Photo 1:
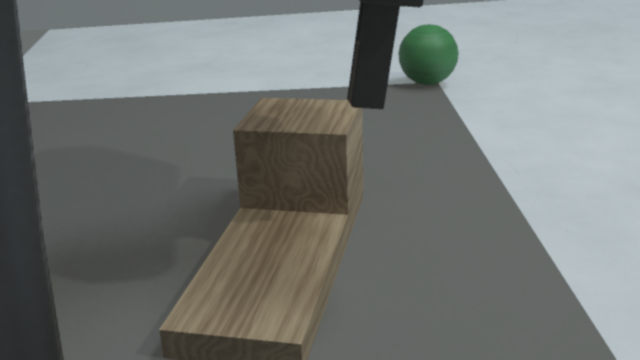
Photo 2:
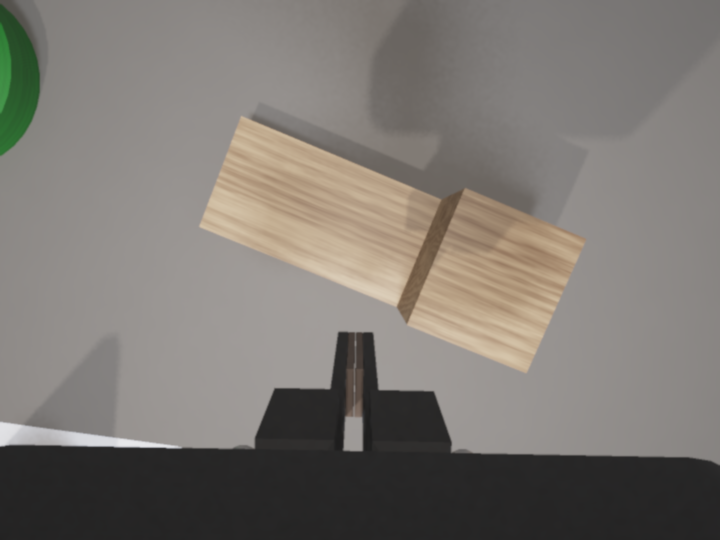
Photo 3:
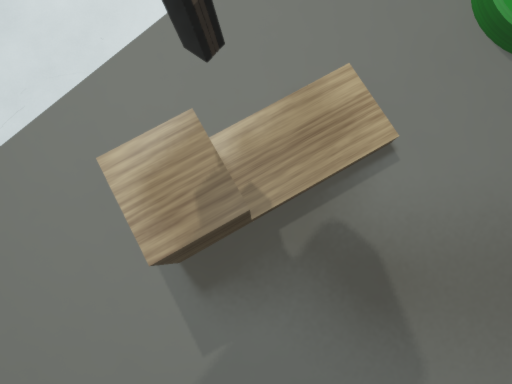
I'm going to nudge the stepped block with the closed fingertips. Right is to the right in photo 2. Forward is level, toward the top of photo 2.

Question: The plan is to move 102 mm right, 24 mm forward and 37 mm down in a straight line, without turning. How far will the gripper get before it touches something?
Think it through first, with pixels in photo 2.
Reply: Path of the gripper's tip: (355, 351) to (597, 271)
Height above the table: 78 mm to 41 mm
After 61 mm, a finger hits the stepped block at (500, 319).
Answer: About 61 mm
